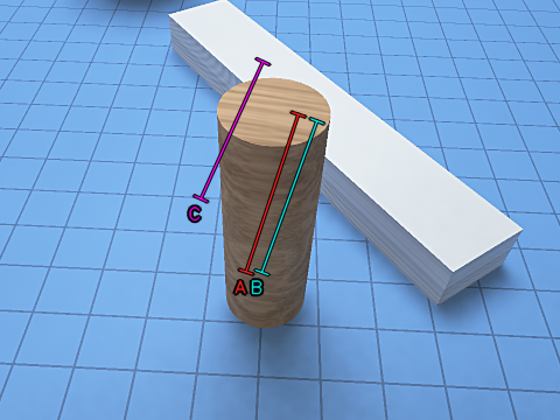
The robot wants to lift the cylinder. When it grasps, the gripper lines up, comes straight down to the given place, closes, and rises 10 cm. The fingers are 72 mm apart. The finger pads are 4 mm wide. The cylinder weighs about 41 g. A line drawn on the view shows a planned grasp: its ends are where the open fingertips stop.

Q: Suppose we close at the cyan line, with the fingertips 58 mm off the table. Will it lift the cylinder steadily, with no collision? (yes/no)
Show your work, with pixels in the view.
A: Open fingertips: [261, 272] and [317, 121]
Way in: clear.
The fingers overlap it by 31 mm from their tips.
Width at the pads: 30 mm
Once gripped, the pads press on it head-on.
Weight: about 41 g
Center of mass: [268, 218], 7 mm horizontally from the middle of where it's gripped
The pads can hold that.
Answer: yes
